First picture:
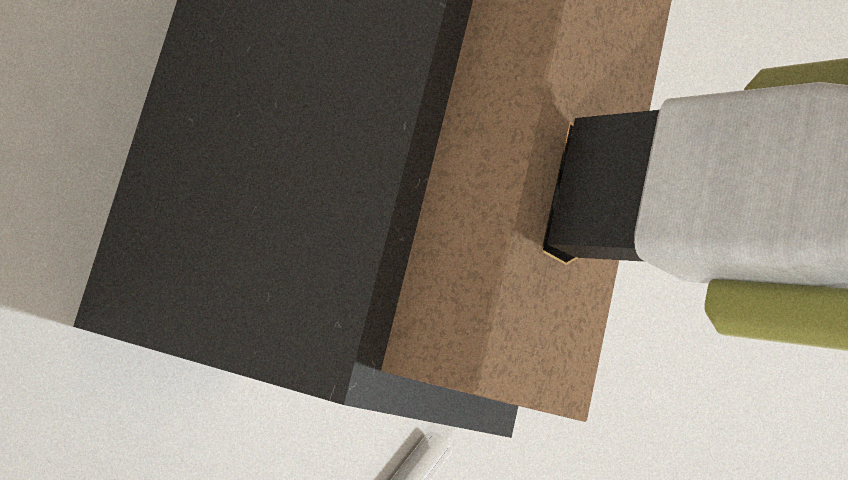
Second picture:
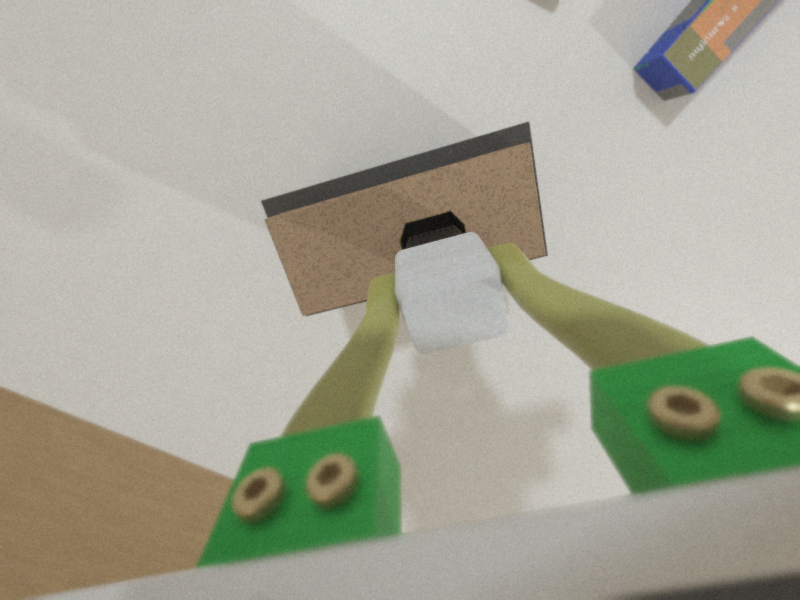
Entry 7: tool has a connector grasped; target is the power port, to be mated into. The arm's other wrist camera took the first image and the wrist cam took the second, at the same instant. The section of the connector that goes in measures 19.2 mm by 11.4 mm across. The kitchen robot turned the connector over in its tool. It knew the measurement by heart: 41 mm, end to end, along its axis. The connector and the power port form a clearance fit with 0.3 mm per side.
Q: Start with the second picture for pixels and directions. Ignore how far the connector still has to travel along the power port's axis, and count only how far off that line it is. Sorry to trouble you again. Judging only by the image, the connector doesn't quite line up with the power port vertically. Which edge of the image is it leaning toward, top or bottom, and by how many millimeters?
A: Bottom, 3.0 mm

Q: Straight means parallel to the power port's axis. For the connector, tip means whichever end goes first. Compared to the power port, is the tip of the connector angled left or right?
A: Left.

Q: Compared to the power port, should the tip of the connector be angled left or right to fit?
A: Right.

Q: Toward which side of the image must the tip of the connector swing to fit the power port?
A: Right

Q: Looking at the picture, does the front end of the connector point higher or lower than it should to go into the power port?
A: higher

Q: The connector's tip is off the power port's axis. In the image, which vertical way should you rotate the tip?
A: Down

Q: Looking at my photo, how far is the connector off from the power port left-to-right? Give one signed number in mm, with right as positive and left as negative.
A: +0.9 mm
